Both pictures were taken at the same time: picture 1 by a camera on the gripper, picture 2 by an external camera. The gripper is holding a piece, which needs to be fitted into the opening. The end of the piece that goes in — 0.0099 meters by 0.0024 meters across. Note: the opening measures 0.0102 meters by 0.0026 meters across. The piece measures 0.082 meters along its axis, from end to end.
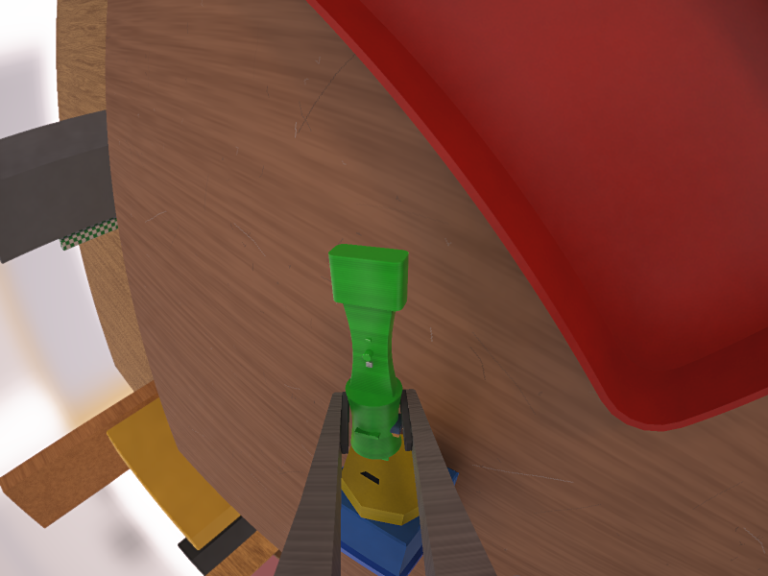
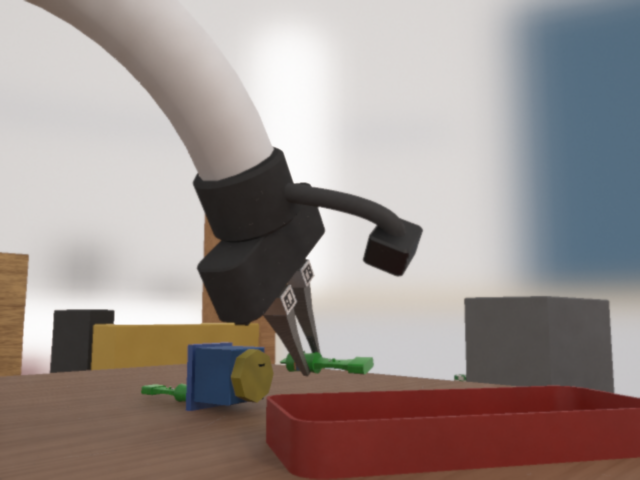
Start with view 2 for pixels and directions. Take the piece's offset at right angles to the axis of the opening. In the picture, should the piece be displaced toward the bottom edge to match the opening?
Yes
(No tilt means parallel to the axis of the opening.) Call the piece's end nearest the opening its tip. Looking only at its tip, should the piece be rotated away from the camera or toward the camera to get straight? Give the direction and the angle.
Away from the camera, 5°
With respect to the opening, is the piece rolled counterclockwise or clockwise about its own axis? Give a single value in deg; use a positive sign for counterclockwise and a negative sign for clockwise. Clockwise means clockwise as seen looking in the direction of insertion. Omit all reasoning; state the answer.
16
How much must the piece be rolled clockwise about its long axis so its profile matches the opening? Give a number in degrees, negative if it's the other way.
16
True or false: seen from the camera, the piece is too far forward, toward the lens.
True
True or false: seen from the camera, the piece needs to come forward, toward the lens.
False
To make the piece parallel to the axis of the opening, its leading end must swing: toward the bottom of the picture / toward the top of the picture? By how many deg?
0 deg
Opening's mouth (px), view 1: x=370, y=477
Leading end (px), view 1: x=377, y=455
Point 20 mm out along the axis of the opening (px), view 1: x=372, y=451
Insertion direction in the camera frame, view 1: [-0.05, 0.86, 0.51]
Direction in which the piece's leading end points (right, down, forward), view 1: [0.02, 0.89, 0.46]
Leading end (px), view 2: x=282, y=361
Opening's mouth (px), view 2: x=261, y=365
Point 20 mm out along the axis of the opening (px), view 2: x=279, y=366
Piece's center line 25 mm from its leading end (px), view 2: x=307, y=362
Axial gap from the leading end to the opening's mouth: 27.6 mm
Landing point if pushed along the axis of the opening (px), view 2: x=257, y=359
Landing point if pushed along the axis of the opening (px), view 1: x=374, y=491
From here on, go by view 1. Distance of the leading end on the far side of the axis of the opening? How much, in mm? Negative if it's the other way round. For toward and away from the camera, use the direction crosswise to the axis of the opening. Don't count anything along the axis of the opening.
-7.6
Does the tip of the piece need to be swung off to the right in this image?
No.
